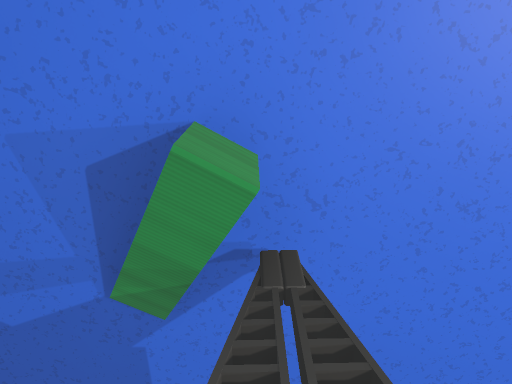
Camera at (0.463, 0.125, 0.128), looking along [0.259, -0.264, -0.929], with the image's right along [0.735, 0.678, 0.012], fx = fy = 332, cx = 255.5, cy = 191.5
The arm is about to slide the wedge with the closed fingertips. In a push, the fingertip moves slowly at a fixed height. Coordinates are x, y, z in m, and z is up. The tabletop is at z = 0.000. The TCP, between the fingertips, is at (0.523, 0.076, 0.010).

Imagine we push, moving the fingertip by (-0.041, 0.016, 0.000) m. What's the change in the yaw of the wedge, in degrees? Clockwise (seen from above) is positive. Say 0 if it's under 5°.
-24

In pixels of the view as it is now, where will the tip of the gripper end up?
(229, 167)

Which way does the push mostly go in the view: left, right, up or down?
up
